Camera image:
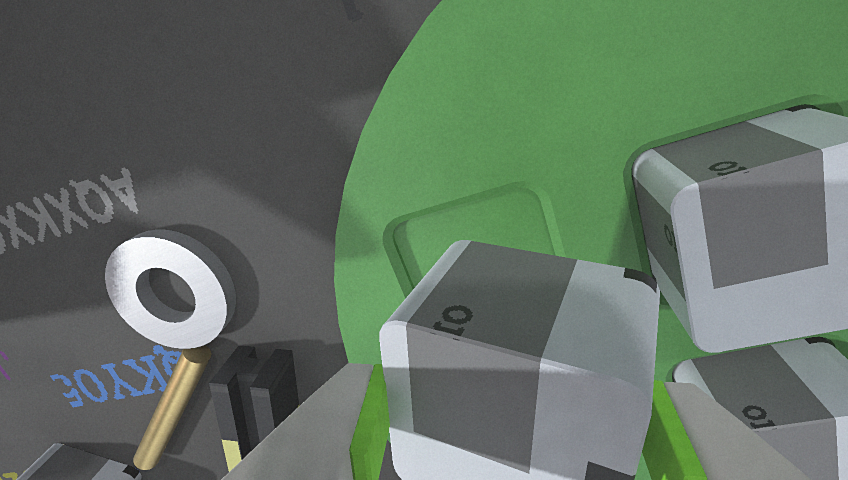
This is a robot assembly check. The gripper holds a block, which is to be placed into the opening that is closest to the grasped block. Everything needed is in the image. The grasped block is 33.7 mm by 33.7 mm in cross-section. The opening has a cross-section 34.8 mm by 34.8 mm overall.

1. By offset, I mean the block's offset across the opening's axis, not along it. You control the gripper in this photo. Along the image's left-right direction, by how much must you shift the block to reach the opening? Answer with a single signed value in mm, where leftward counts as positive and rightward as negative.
+10.7 mm
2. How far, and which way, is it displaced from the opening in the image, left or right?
10.7 mm right
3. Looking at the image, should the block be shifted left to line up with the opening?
Yes
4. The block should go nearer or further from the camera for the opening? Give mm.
Further, 2.3 mm.
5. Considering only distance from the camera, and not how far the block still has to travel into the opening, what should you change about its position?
Move it farther from the camera
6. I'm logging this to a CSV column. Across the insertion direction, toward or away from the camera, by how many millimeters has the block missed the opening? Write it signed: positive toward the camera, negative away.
2.3
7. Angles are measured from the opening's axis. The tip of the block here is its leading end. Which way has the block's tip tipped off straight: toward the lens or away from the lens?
Toward the lens, by 3°.
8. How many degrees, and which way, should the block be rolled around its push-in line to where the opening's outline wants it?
19° counterclockwise.
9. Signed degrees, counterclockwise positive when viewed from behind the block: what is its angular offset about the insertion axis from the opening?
-19
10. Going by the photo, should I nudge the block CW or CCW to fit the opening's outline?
Nudge it 19° CCW.
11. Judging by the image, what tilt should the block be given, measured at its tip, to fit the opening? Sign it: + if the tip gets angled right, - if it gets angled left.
-18°
